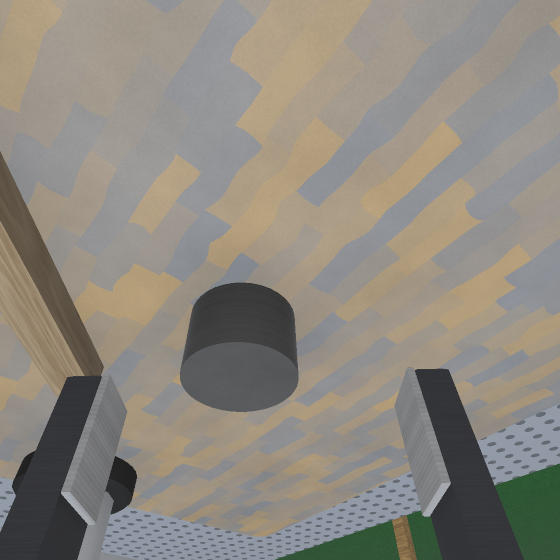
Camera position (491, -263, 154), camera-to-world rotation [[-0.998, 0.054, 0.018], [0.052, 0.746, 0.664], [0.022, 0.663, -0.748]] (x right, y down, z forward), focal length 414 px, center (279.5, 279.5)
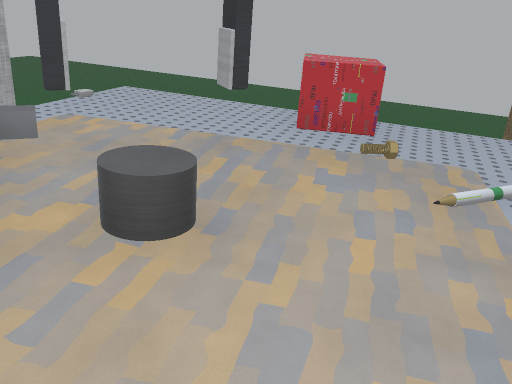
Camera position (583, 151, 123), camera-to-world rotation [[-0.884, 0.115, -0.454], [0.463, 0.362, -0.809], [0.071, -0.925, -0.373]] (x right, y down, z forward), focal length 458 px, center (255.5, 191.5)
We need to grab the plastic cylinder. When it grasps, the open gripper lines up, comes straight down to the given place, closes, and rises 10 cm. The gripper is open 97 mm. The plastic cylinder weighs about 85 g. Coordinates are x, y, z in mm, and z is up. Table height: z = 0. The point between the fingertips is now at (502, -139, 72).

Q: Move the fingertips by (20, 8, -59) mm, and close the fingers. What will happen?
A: A finger catches its edge, and pushes it aside.
